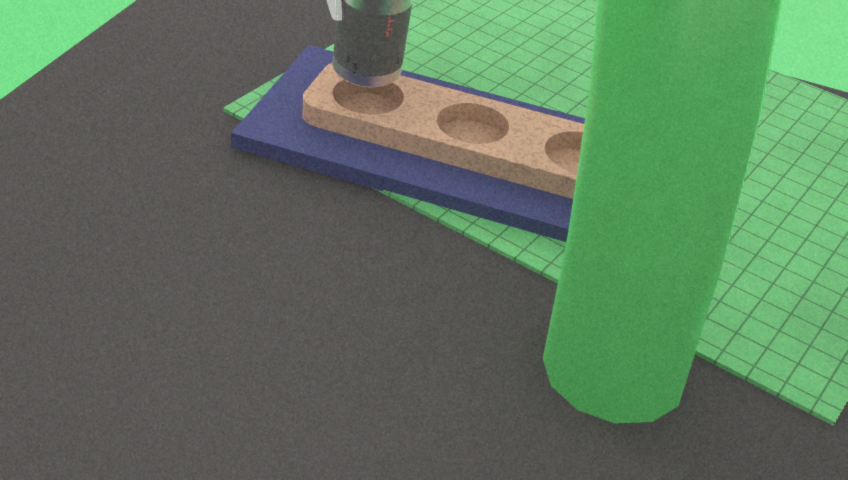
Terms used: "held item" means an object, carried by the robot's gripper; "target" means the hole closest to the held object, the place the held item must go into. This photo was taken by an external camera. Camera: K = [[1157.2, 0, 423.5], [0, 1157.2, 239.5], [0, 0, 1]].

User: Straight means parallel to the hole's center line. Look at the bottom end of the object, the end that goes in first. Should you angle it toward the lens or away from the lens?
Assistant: toward

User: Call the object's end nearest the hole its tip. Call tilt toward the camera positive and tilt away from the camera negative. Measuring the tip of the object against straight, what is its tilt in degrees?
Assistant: -3°

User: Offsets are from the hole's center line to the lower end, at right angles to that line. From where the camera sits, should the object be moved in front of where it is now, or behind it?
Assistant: in front

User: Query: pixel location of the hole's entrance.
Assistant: (368, 94)

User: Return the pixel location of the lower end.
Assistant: (366, 68)

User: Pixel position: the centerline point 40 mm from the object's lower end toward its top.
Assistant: (375, 5)

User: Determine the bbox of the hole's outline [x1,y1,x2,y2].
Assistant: [332, 75, 403, 114]

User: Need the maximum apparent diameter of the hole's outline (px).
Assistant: 71 px

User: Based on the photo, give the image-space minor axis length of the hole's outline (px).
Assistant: 38 px

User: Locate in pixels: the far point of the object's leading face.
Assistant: (368, 51)

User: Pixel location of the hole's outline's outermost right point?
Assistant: (403, 97)

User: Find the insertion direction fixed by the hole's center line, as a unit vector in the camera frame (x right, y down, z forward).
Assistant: [-0.10, 0.77, 0.63]

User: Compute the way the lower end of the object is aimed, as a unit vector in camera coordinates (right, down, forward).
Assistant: [-0.15, 0.73, 0.67]

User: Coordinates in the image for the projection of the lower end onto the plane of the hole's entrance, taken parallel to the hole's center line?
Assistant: (364, 91)
